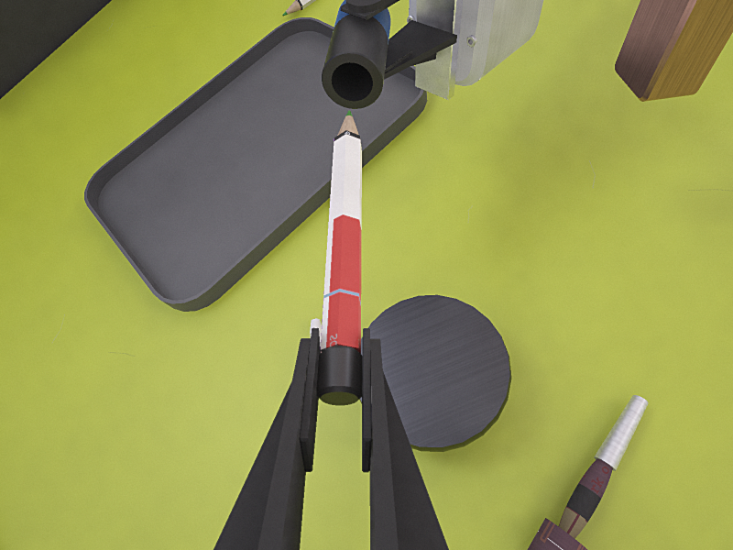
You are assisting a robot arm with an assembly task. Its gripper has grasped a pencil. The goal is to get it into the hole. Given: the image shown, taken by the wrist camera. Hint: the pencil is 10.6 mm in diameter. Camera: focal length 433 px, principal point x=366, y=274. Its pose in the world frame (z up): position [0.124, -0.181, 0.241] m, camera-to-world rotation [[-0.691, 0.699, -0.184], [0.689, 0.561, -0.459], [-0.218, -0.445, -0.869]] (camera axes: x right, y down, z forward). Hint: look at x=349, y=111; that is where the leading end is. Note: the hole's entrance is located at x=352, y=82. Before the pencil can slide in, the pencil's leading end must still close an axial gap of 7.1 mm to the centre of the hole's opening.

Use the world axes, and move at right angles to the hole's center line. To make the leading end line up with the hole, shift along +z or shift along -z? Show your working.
Move right ≈ -1.0 mm, along [-0.57, 0.73, -0.39]
Move farther from the camera ≈ -7.5 mm, along [0.35, -0.22, -0.91]
z: -1.0 × -0.39 + -7.5 × -0.91 = 7.2 mm
Final answer: +z

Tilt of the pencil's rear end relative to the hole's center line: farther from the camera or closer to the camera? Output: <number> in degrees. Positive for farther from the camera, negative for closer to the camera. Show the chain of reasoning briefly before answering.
If it were straight, the pencil would be seen about 37° from end-on
It's seen about 33° from end-on
Its rear end leans 37 - 33 = 4° closer to the camera, so its leading end points farther from the camera
Final answer: -4

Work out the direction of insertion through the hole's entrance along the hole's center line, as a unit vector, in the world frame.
[-0.75, -0.65, -0.13]

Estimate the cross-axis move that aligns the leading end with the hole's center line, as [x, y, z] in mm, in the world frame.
[-2.0, 0.9, 7.2]

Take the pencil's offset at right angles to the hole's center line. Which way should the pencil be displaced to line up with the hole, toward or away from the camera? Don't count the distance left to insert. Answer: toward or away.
toward

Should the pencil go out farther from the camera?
No

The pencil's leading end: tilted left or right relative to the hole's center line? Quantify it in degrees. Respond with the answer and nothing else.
left, 5 deg

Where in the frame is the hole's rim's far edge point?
x=348, y=100

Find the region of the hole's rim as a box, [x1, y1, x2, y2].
[331, 62, 372, 101]

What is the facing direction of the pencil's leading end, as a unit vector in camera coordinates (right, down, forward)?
[0.00, -0.81, 0.59]

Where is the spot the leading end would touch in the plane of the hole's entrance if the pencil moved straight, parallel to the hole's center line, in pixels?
x=351, y=100

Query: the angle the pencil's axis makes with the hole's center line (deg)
6 deg
